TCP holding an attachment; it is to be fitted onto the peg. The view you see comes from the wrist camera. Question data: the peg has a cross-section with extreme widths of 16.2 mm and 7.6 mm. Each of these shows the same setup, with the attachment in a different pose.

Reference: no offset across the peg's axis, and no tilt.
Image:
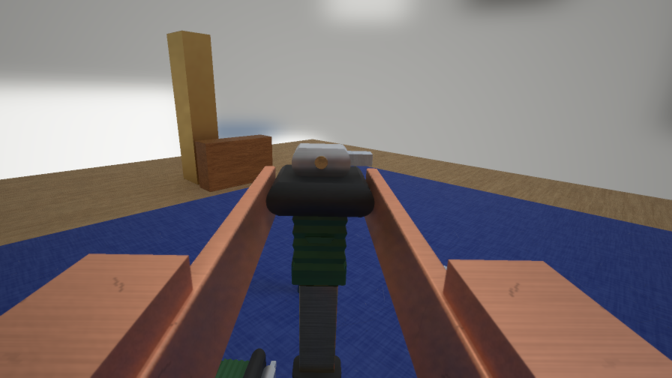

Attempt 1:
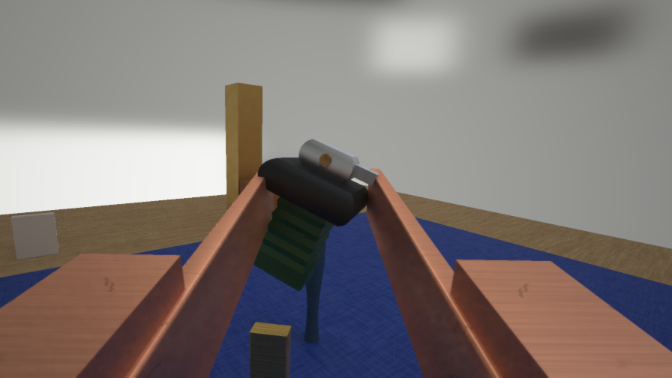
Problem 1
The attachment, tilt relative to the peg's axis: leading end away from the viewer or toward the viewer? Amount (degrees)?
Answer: Away, 7°

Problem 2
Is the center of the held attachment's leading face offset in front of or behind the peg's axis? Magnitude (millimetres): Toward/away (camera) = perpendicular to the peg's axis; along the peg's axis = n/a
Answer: In front, 0.9 mm

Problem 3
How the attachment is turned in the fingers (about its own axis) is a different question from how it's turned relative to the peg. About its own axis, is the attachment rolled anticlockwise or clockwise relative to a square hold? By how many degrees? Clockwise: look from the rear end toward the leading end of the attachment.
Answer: Clockwise, 19°

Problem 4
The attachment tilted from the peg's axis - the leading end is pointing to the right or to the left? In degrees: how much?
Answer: Left, 20°

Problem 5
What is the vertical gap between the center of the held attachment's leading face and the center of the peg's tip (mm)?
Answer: 26.4 mm

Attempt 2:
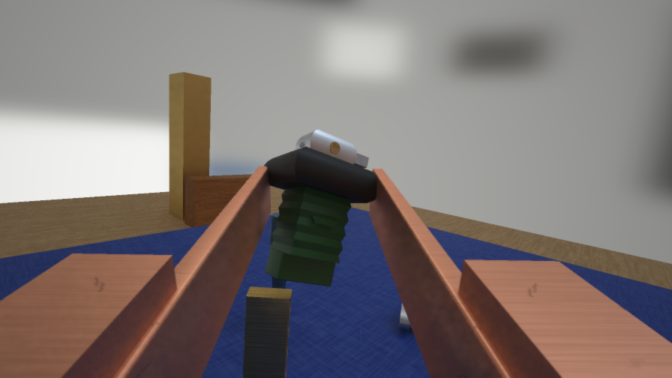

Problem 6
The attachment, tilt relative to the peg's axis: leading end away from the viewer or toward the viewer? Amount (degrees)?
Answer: Toward, 18°

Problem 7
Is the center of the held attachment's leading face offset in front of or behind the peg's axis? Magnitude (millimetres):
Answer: In front, 1.8 mm

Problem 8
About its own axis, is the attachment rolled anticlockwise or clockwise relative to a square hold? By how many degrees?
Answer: Anticlockwise, 29°

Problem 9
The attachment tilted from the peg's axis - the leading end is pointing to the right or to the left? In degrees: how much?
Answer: Left, 9°

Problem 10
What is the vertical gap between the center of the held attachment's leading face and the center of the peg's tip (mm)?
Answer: 6.4 mm

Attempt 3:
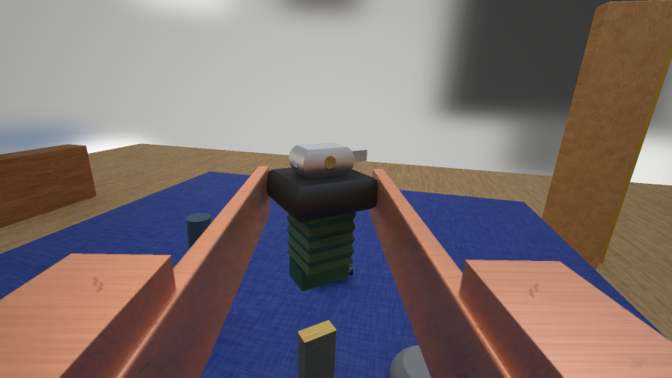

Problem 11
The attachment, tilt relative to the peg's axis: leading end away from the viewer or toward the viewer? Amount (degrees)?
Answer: 0°

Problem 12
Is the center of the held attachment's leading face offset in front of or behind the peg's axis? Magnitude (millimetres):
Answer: Behind, 0.3 mm

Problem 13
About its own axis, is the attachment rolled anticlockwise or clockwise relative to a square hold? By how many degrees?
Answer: Anticlockwise, 28°

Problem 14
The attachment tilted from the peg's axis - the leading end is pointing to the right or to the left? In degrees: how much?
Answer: 0°

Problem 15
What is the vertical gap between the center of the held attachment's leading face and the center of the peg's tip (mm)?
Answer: 28.0 mm

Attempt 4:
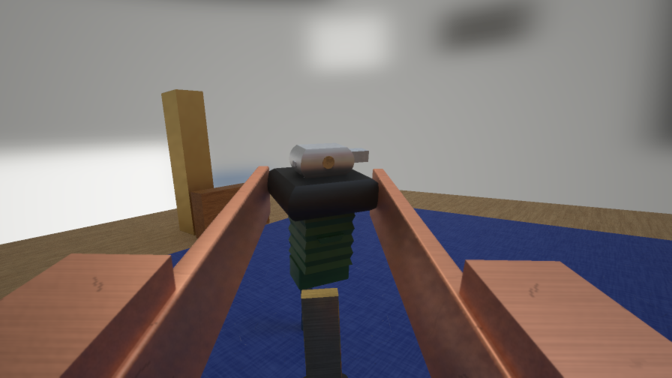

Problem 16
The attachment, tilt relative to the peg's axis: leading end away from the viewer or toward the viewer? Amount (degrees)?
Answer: Away, 8°

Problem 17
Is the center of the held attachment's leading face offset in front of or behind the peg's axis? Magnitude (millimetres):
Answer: In front, 3.4 mm

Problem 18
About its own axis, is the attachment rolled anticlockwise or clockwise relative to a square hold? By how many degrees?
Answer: Anticlockwise, 23°

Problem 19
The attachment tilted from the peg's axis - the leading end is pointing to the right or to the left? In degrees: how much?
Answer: Left, 4°

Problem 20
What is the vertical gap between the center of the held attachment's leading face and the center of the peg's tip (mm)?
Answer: 9.5 mm

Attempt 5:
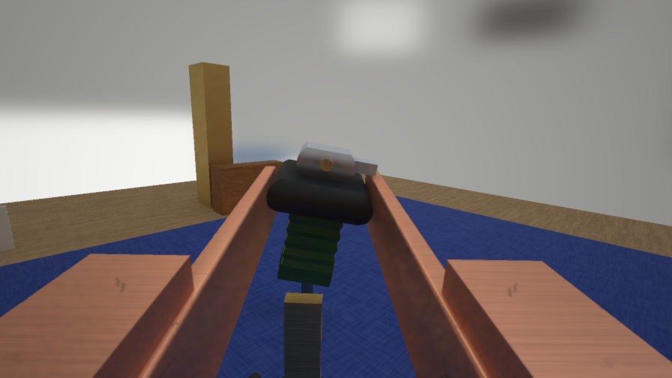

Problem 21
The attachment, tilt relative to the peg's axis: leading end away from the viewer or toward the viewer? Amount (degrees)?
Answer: Away, 7°

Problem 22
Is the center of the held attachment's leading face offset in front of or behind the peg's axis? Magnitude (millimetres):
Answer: Behind, 1.6 mm

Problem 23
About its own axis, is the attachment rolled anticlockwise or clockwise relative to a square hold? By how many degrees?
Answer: Clockwise, 1°

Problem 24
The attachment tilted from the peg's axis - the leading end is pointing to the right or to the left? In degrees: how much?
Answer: Left, 9°

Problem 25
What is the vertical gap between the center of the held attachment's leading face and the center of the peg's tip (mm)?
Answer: 10.5 mm

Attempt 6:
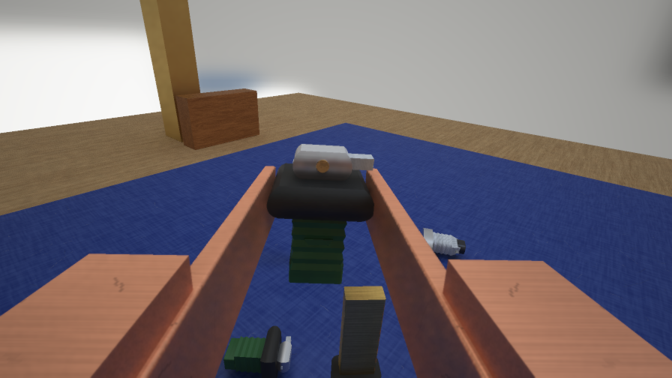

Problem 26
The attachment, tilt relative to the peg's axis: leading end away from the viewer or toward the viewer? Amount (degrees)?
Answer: Toward, 4°

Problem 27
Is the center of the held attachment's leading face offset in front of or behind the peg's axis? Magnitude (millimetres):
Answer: Behind, 7.9 mm

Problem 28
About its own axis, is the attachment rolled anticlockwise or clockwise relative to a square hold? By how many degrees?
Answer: Anticlockwise, 1°

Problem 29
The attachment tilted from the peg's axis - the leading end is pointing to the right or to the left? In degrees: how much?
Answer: Left, 1°

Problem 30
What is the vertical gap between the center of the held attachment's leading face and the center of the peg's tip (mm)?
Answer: 0.9 mm

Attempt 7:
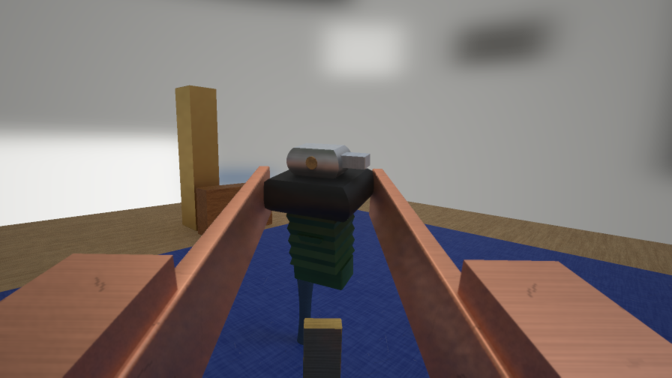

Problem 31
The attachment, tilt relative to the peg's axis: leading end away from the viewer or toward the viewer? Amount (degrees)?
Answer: Away, 9°

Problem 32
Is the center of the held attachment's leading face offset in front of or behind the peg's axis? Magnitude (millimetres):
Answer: Behind, 2.7 mm

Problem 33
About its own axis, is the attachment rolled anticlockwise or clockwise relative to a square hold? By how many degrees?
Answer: Clockwise, 26°

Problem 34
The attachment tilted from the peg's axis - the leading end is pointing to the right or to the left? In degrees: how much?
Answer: Right, 3°

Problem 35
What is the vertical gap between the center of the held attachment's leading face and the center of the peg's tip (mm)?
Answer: 20.2 mm
